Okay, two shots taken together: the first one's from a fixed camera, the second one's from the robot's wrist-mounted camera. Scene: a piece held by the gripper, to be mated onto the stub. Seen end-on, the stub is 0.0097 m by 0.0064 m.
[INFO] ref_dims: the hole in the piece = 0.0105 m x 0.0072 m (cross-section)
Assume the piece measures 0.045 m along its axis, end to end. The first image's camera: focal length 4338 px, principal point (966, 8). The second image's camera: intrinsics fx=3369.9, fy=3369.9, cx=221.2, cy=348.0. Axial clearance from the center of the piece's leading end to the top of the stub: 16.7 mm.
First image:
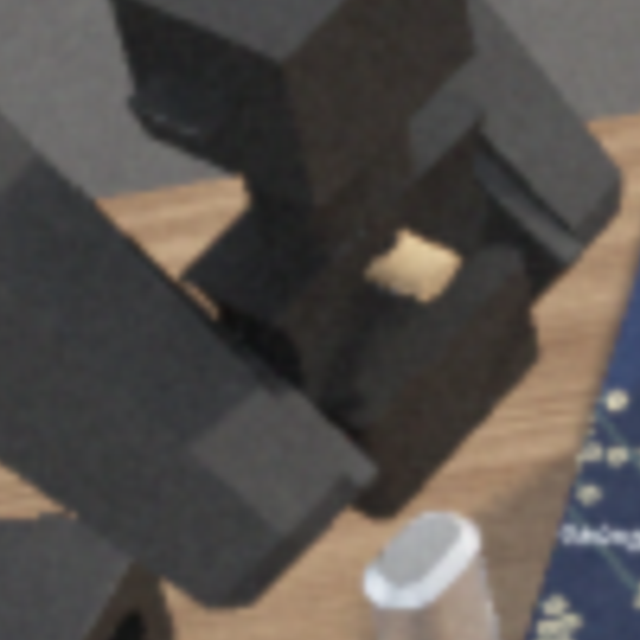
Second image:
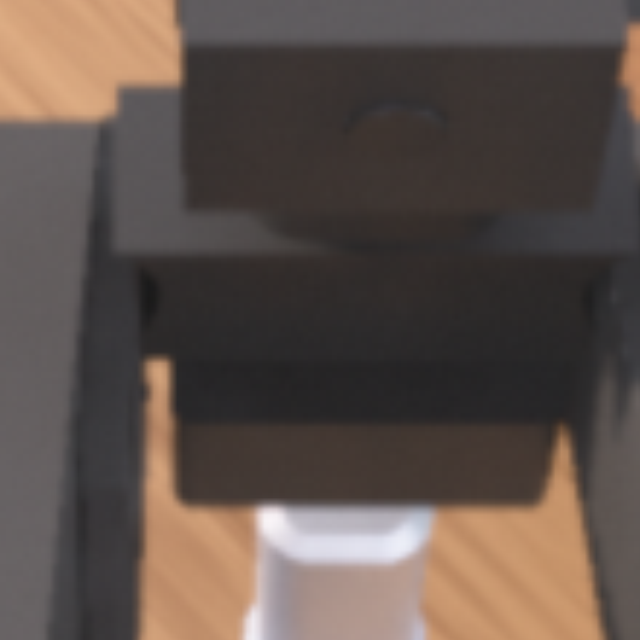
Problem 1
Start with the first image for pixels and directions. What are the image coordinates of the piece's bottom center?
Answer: (384, 401)
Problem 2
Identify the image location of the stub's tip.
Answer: (419, 550)
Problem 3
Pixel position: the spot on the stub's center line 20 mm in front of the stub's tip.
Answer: (377, 370)
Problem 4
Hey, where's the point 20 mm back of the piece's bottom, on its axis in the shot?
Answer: (339, 207)
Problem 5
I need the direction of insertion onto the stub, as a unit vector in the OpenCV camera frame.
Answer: [0.06, 0.73, 0.69]
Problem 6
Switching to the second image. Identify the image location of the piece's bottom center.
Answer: (357, 372)
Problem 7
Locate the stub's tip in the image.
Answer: (346, 501)
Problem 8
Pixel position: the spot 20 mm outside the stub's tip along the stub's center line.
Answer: (360, 344)
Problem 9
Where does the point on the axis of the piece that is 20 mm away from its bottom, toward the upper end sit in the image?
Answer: (373, 184)
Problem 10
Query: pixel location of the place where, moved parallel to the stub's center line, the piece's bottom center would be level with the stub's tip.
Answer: (346, 501)
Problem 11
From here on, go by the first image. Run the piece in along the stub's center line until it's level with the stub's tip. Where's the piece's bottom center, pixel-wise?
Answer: (419, 550)
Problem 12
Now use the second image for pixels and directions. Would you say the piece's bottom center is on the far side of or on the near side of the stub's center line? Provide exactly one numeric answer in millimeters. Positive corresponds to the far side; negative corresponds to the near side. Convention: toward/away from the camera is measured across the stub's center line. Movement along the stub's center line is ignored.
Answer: 0.0
